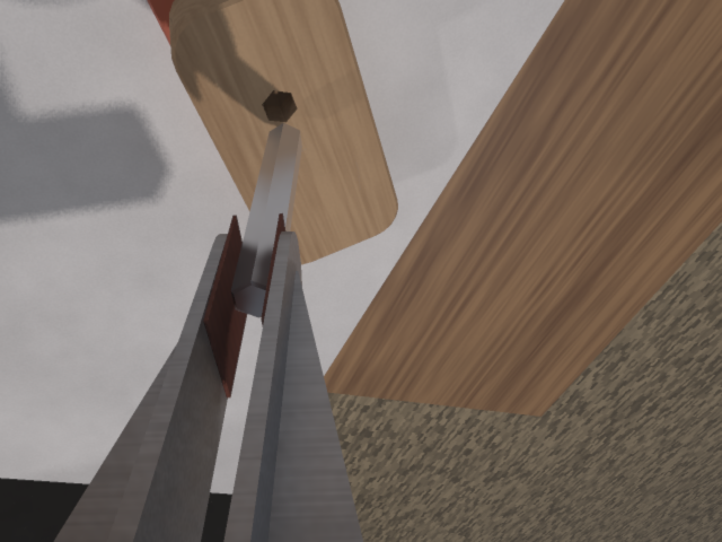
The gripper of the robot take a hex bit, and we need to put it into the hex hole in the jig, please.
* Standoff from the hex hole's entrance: 0.0098 m
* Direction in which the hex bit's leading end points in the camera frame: [-0.01, -0.65, 0.76]
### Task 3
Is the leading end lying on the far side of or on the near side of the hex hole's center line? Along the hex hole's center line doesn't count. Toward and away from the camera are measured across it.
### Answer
Far side
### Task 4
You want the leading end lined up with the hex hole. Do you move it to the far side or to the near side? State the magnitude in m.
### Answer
0.0045 m to the near side
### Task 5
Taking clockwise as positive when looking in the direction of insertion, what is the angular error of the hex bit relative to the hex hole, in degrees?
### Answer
14°
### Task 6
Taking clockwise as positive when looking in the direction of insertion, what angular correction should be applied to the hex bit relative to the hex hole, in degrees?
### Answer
-14°
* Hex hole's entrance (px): [279, 106]
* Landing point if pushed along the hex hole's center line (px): [280, 122]
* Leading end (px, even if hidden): [286, 138]
